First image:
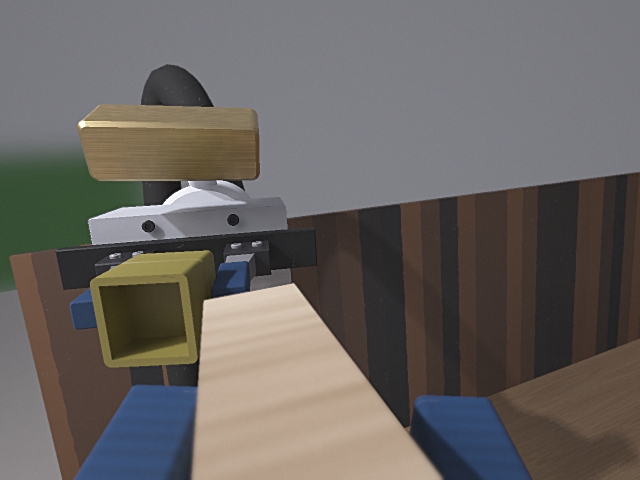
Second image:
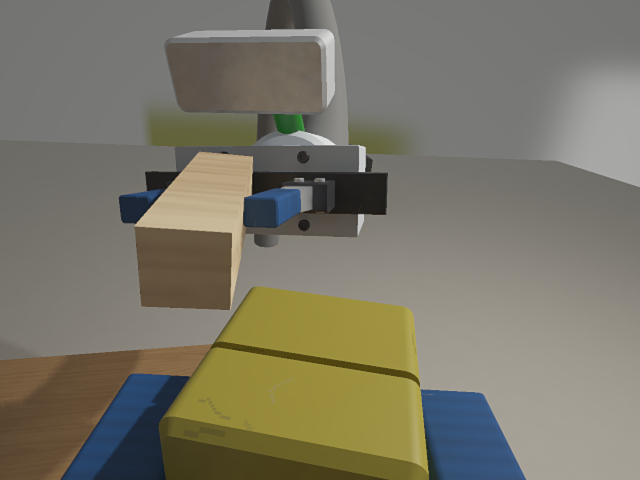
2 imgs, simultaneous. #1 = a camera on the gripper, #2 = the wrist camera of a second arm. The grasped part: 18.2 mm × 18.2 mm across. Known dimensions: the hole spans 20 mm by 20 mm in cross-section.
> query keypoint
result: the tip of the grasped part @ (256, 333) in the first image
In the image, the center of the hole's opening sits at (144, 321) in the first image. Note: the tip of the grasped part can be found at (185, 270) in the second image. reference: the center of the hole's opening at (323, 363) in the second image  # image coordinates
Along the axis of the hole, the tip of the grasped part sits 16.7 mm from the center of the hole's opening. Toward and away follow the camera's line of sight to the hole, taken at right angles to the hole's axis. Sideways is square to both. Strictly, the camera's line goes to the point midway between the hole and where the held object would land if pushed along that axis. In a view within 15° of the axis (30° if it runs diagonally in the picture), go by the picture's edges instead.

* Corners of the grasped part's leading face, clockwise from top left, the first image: (203, 300), (293, 283), (304, 363), (219, 383)
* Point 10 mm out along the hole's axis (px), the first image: (125, 340)
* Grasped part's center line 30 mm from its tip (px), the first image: (281, 420)
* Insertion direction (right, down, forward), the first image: [0.00, -0.21, 0.98]
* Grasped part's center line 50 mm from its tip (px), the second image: (219, 194)
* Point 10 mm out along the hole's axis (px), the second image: (332, 326)
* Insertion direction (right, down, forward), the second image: [-0.17, 0.37, -0.91]
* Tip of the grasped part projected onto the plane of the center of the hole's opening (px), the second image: (135, 316)
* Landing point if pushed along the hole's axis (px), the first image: (267, 303)
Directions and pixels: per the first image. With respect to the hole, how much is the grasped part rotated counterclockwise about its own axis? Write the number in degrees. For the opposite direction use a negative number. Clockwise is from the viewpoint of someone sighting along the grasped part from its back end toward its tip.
+3.3
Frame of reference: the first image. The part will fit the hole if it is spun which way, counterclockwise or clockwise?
clockwise
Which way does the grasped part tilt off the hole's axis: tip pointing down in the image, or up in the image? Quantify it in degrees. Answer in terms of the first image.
Down, 2.5°
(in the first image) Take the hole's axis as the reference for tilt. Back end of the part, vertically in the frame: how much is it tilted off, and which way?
2.5°, up
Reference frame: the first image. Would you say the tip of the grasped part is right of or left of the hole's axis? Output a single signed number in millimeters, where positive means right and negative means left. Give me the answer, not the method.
+31.0
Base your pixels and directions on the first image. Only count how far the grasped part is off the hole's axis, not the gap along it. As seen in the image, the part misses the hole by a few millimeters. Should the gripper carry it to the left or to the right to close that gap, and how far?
To the left, 31.0 mm
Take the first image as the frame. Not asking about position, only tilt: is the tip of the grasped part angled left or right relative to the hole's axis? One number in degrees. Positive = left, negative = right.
+15.2
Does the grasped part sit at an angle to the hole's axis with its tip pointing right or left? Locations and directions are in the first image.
Left
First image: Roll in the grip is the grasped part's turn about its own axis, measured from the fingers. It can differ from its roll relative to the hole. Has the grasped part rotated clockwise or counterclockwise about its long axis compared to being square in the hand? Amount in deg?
Counterclockwise, 9.1°
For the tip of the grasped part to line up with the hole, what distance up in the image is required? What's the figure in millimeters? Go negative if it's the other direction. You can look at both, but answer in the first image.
-4.9
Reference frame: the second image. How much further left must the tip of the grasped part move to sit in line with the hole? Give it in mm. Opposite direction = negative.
-29.1
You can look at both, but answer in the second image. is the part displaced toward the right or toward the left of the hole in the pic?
toward the left
